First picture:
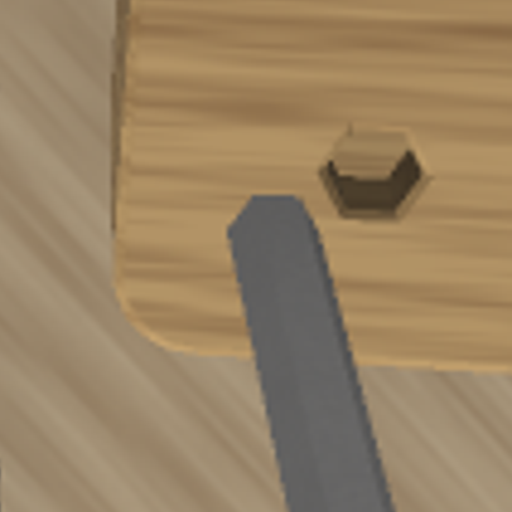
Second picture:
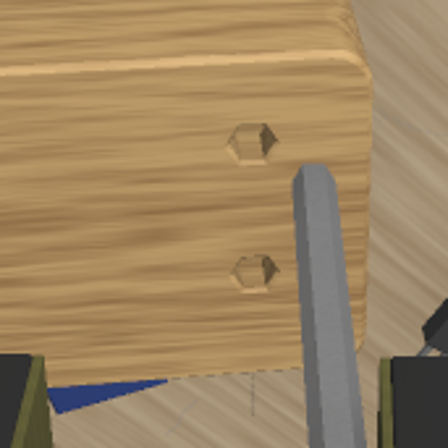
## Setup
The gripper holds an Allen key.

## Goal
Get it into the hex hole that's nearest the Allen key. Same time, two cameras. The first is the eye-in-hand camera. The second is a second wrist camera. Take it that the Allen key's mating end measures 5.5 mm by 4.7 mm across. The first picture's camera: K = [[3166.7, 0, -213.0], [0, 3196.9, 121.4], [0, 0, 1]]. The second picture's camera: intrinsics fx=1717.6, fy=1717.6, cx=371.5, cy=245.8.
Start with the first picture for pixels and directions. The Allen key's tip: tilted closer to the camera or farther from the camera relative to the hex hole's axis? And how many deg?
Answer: 10° closer

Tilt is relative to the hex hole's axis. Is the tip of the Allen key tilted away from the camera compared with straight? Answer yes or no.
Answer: no

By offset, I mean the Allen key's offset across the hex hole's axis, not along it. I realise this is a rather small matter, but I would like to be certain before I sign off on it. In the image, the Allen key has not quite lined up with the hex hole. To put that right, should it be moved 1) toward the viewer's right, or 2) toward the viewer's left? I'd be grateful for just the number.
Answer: 1

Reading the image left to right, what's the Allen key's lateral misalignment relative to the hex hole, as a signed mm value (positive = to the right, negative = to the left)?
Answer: -6.6 mm
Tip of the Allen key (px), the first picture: (272,228)
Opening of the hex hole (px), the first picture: (375,173)
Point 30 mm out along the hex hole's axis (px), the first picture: (422,367)
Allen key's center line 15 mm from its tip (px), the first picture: (305,365)
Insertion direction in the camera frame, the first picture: [0.09, -0.32, 0.94]
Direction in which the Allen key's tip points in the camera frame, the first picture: [0.01, -0.46, 0.89]
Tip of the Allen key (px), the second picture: (313,180)
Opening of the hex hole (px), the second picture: (252,145)
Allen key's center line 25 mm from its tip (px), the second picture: (322,275)
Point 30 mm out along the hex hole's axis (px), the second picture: (276,286)
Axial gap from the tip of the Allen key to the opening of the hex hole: 9.5 mm
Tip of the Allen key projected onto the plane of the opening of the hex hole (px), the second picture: (304,139)
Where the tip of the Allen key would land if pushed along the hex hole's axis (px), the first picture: (264,173)
